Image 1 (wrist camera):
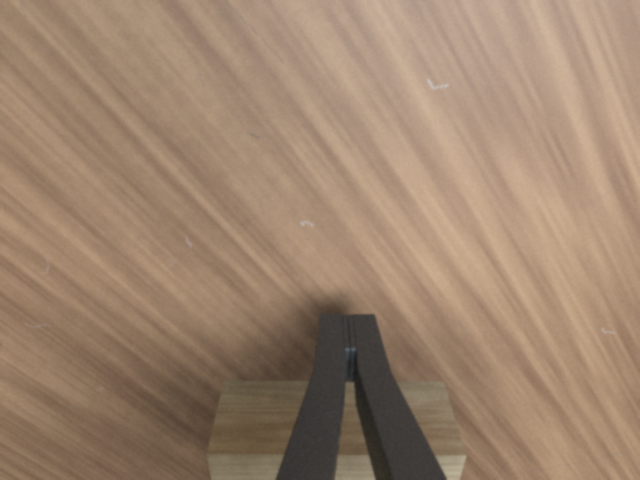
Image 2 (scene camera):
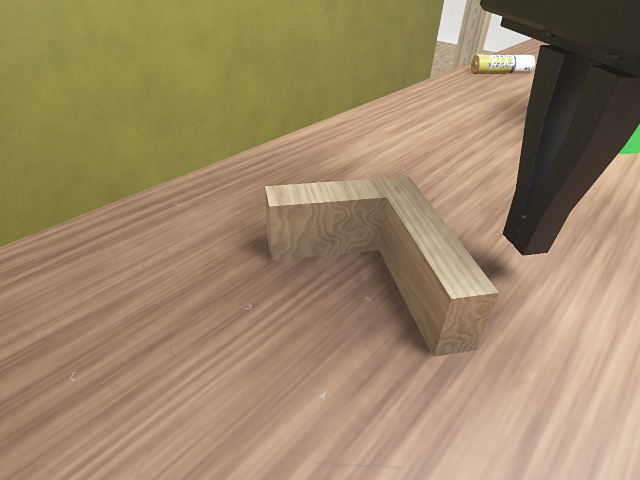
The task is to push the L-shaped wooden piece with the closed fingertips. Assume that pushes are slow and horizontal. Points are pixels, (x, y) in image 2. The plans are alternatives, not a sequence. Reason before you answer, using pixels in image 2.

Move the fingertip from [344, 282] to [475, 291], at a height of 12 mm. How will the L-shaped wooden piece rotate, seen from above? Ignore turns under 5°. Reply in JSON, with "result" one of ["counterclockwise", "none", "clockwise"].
Center of mass: [380, 239]
Looking along the push, its line passes 27 mm right of the center of mass.
Pushing on the right turns it counterclockwise.
Answer: {"result": "counterclockwise"}

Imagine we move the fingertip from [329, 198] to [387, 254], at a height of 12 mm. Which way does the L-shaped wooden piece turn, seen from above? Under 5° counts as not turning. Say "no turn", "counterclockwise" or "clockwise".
Center of mass: [380, 239]
The line of the push goes through the center of mass.
That leaves almost no lever to turn it.
Answer: no turn

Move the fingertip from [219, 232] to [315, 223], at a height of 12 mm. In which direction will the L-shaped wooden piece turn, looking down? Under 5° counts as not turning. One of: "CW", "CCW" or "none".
Center of mass: [380, 239]
Looking along the push, its line passes 25 mm left of the center of mass.
Pushing on the left turns it clockwise.
Answer: CW
